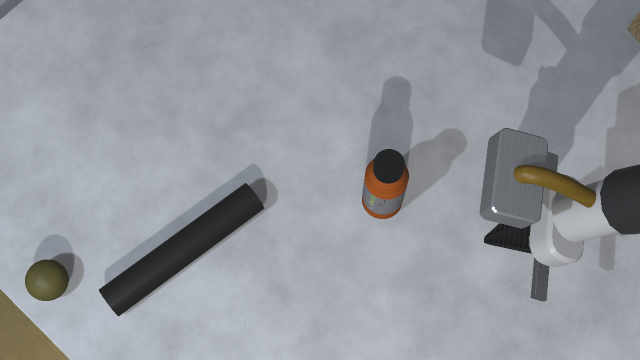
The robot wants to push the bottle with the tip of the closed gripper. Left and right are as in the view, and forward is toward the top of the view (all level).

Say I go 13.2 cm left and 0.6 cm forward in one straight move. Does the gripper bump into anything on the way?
No
